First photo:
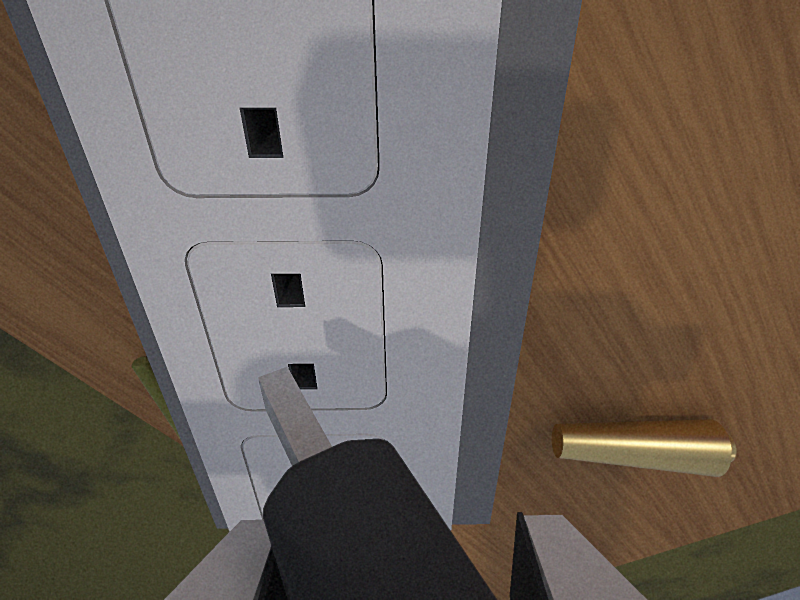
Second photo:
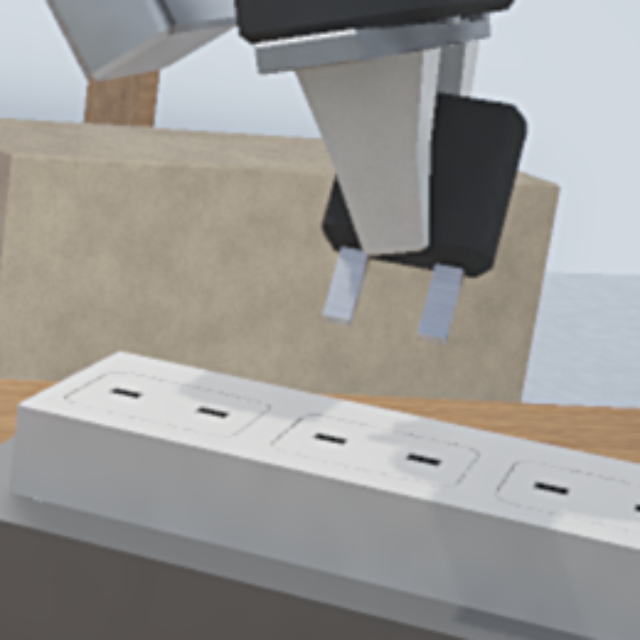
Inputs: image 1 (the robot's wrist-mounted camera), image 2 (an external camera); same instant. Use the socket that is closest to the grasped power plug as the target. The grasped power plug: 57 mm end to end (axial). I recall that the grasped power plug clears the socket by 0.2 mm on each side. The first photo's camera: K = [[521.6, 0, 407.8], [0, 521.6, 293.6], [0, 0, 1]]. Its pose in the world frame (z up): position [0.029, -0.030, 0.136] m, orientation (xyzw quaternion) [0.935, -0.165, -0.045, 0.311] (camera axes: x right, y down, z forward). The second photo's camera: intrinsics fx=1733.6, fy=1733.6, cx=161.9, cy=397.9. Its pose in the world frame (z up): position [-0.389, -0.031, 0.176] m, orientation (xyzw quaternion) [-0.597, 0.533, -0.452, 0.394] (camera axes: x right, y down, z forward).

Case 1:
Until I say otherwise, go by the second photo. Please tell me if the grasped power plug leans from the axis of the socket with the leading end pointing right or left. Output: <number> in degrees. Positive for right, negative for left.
-6
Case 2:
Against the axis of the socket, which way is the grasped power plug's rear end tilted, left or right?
right
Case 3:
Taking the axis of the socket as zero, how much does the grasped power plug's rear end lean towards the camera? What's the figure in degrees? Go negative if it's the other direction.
-29
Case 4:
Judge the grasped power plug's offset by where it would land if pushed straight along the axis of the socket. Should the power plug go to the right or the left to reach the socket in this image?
The right
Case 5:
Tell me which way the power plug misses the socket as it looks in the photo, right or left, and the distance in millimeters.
Left, 2.6 millimeters
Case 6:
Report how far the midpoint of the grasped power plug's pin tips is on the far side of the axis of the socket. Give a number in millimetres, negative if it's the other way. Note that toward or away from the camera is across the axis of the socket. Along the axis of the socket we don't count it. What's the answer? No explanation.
3.6
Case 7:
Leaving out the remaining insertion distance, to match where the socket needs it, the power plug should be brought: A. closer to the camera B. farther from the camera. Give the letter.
A
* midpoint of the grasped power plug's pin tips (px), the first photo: (286, 437)
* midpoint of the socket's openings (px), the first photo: (296, 336)
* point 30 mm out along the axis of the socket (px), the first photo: (264, 471)
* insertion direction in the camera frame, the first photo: [-0.02, -0.60, 0.80]
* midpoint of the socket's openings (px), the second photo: (376, 449)
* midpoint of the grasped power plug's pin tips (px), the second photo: (383, 331)
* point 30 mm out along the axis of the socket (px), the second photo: (397, 321)
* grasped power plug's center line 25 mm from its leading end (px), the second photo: (411, 229)
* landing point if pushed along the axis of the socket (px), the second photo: (366, 442)
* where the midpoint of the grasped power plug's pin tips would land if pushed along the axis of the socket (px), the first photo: (309, 323)
